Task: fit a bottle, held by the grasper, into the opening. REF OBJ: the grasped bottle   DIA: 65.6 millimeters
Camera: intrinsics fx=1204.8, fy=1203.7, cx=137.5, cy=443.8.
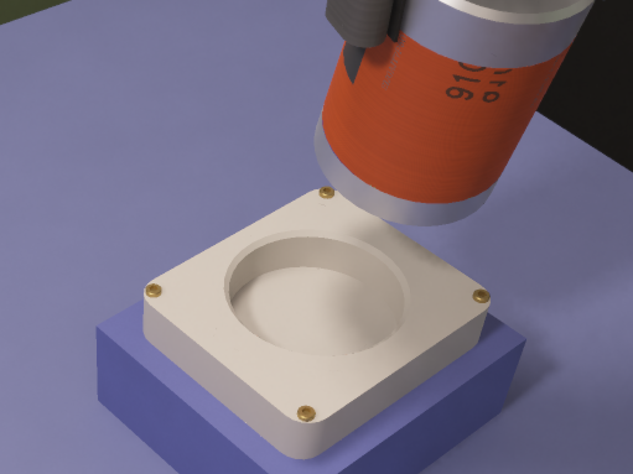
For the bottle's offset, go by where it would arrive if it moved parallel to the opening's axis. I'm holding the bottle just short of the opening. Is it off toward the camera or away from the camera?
It's off away from the camera.

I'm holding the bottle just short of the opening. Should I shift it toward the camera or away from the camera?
I should shift it toward the camera.

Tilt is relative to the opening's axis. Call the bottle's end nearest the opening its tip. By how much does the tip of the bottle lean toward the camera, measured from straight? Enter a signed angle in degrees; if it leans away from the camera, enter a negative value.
-8°

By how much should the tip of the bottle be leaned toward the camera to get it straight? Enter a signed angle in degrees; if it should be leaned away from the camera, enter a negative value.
8°

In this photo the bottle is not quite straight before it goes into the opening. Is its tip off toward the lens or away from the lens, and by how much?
Away from the lens, 8°

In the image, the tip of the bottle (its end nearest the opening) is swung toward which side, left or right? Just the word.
left

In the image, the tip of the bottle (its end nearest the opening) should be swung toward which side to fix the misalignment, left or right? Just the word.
right

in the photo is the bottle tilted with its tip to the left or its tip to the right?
left

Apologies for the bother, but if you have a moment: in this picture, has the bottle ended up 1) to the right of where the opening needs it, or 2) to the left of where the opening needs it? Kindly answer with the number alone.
1
